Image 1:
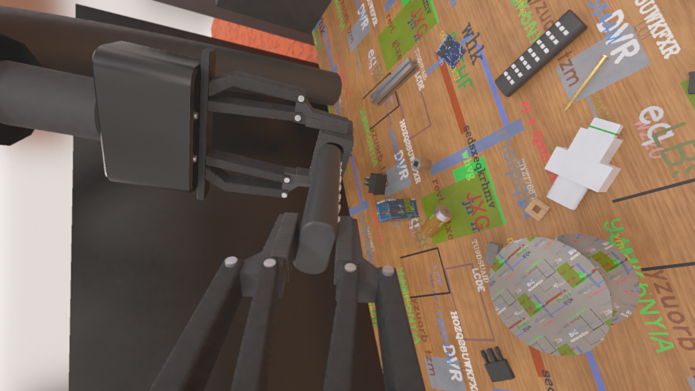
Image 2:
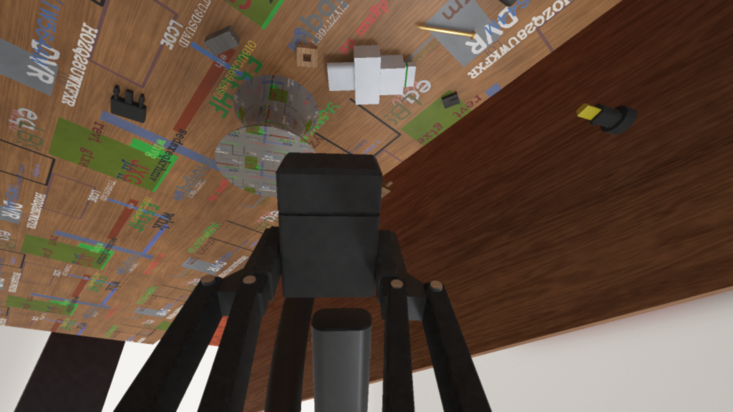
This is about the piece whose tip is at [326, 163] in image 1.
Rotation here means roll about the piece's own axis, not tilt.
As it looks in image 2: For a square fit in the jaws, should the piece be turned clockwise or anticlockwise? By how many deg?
12 degrees clockwise
